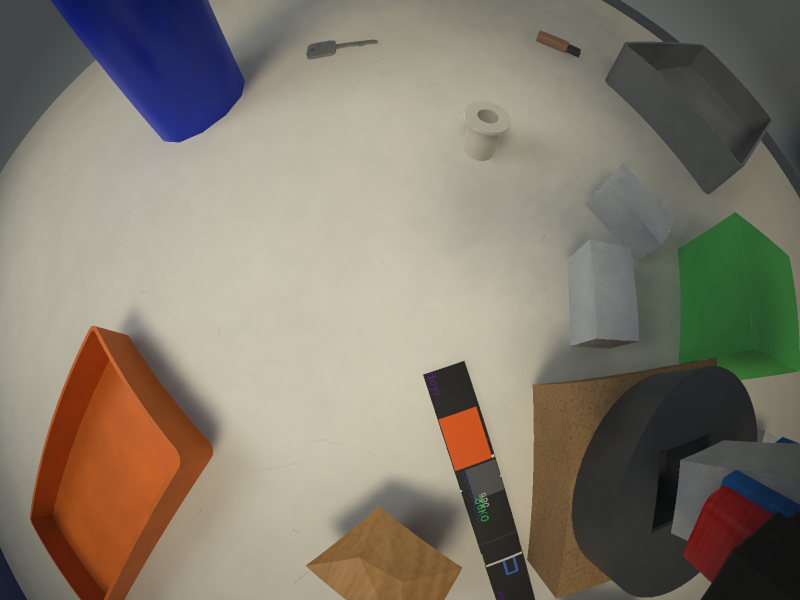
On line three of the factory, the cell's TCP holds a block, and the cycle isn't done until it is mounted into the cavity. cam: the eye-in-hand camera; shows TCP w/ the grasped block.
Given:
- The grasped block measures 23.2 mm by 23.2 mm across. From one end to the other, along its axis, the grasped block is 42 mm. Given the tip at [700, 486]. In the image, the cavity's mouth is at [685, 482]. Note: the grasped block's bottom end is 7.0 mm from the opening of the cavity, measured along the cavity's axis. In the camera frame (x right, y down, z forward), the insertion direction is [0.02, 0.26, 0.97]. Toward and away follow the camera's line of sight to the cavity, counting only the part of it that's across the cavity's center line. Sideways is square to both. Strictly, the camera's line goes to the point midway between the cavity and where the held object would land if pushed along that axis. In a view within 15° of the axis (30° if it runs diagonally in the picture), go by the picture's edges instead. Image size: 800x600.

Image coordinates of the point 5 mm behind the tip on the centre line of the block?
[711, 488]
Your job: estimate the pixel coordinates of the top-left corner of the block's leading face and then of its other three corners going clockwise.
[680, 459], [723, 440], [716, 507], [670, 532]
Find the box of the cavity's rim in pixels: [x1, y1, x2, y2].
[653, 435, 709, 530]
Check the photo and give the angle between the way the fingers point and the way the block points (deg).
16°
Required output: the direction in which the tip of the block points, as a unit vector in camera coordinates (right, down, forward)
[0.02, 0.26, 0.97]
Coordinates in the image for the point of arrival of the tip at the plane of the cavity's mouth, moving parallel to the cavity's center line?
[685, 482]
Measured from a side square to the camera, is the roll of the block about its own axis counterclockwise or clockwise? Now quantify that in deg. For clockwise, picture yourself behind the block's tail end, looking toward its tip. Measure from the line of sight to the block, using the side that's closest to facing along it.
counterclockwise, 25°
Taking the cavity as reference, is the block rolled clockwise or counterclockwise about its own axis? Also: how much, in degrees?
0°
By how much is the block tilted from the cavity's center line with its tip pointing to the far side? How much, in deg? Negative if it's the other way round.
0
